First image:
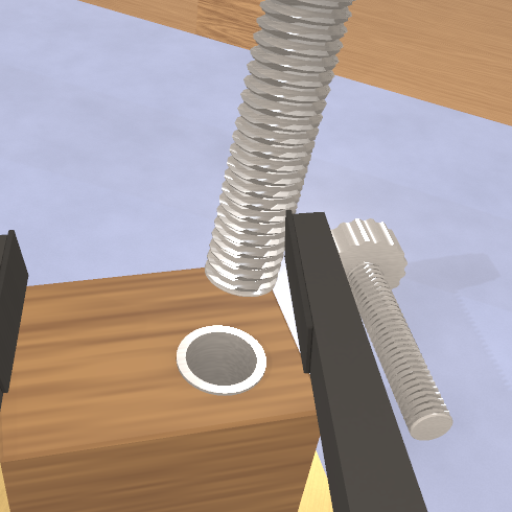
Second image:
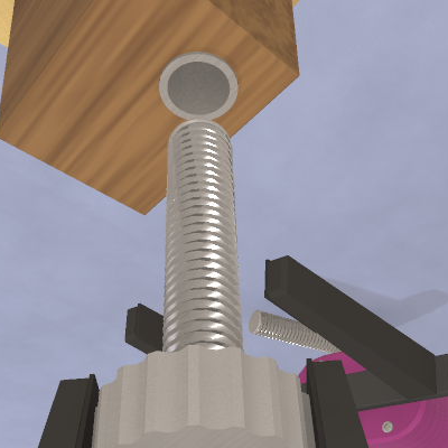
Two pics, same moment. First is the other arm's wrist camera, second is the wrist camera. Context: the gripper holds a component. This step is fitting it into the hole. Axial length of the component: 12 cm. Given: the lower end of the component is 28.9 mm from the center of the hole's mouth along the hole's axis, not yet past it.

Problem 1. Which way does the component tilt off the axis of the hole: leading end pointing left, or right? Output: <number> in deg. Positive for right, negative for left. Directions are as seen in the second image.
0.2
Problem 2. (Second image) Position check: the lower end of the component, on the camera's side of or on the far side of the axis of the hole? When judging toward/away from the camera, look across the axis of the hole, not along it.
camera's side
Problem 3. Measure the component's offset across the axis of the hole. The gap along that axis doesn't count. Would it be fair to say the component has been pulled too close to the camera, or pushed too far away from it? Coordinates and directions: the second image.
pulled
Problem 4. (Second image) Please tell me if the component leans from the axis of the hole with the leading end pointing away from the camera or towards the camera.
away
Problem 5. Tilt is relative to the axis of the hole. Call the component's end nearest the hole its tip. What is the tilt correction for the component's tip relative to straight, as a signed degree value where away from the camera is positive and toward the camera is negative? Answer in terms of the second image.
-10.6°
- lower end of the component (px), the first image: [239, 276]
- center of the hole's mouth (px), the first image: [221, 357]
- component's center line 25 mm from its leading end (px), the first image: [260, 193]
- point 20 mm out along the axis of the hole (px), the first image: [227, 308]
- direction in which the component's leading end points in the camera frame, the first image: [-0.17, 0.82, 0.55]
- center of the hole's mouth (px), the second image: [198, 89]
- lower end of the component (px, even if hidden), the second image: [200, 146]
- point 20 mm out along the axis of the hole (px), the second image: [199, 134]
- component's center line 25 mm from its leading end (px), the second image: [200, 198]
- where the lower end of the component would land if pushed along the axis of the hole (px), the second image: [198, 78]
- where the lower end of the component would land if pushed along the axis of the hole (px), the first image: [229, 350]
